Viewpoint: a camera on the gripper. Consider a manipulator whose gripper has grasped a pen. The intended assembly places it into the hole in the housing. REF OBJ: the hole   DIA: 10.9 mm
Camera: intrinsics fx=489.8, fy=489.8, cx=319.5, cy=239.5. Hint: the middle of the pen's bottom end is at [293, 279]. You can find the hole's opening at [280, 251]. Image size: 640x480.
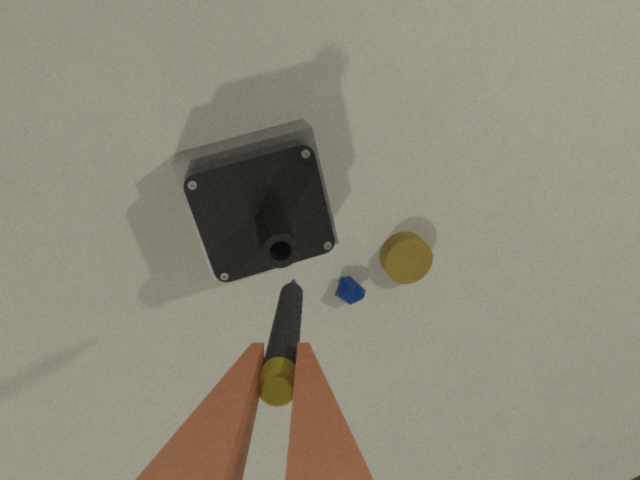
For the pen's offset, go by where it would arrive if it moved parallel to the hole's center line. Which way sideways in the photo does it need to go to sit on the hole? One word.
left
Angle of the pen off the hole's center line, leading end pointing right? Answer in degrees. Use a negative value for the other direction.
7
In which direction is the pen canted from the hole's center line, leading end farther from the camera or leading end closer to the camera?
farther
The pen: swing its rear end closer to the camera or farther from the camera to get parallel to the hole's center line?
farther
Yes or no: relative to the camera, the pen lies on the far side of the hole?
No
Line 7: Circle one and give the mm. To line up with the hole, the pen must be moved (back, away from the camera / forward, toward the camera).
Back, away from the camera, 3.7 mm
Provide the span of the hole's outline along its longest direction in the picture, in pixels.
21 px
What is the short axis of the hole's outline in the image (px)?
19 px
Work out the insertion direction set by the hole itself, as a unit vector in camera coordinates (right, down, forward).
[-0.20, -0.38, 0.90]
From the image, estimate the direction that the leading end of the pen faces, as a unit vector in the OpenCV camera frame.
[-0.01, -0.18, 0.98]
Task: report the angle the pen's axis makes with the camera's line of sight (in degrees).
15 degrees
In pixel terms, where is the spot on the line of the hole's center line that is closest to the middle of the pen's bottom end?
[292, 288]
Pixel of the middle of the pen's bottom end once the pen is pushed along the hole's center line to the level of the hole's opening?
[282, 244]
